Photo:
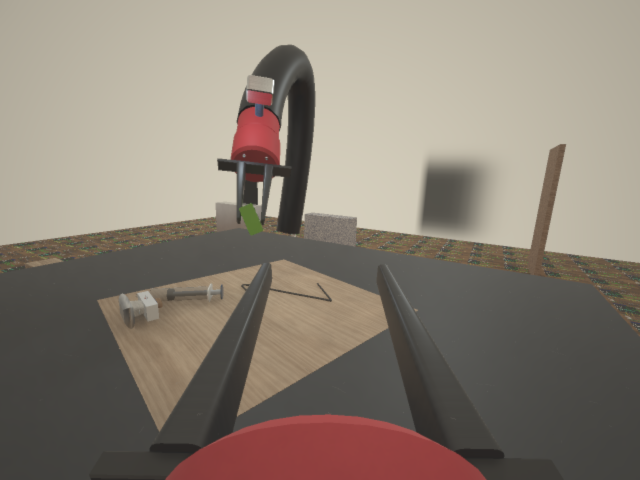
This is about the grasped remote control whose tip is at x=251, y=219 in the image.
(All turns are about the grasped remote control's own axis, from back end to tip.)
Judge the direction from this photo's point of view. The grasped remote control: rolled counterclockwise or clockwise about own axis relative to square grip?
counterclockwise
